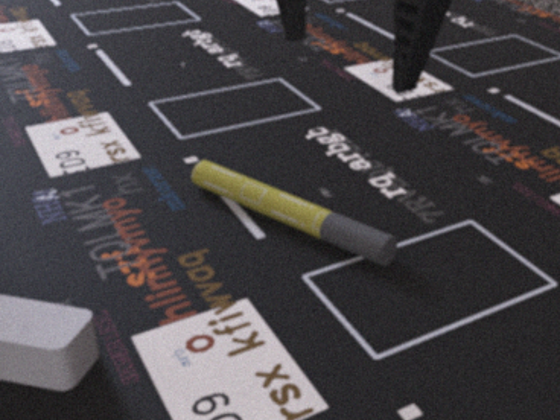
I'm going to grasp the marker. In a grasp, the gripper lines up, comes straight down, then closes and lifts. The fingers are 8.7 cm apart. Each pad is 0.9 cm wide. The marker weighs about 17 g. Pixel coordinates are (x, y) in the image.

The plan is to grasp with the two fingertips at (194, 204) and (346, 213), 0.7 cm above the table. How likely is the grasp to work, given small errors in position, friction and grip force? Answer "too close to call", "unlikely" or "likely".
too close to call
